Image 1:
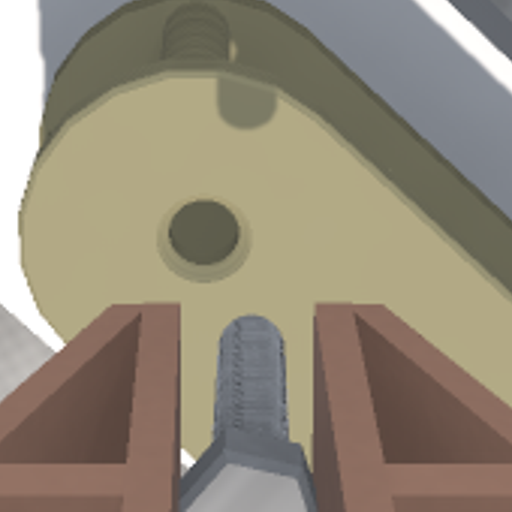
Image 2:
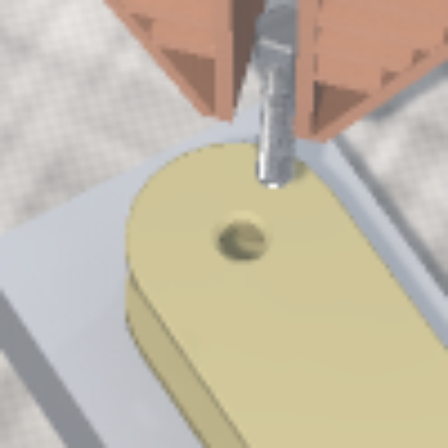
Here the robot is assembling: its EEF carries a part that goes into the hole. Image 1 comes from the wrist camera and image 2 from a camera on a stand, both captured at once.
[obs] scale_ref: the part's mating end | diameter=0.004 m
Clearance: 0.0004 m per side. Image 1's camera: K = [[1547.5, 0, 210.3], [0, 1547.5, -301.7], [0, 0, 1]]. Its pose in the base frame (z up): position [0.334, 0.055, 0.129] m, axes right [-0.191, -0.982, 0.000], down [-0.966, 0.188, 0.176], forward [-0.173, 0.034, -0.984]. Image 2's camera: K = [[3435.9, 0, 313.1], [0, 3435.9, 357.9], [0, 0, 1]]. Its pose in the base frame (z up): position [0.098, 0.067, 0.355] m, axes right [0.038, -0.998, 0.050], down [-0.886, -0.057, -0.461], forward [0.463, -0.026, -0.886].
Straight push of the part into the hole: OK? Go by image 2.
No. Tilt the part's tail end 12.5 degrees toward the camera, pivoting on its tip. Move the part 3 mm left. Then slide it straight in.
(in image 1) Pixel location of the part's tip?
(251, 347)
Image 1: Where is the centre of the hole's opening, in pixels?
(204, 239)
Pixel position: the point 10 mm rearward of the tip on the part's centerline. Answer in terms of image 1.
(250, 418)
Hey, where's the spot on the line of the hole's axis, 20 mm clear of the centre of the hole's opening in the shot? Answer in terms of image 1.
(202, 428)
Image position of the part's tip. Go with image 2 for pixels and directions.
(274, 175)
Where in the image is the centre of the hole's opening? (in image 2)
(242, 236)
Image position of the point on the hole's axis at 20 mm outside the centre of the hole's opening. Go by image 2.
(248, 140)
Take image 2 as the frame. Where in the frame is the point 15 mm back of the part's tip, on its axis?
(283, 74)
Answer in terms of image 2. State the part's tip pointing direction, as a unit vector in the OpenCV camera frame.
[-0.07, 0.64, 0.76]
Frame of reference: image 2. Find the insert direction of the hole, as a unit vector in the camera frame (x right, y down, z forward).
[-0.05, 0.46, 0.89]
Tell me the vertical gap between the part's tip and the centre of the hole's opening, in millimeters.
13
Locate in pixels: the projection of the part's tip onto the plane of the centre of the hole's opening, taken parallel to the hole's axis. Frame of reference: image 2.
(269, 238)
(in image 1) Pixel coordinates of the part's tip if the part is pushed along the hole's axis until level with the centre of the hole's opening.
(246, 231)
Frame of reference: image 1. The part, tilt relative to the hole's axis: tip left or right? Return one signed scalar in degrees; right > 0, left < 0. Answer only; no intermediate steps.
1.5
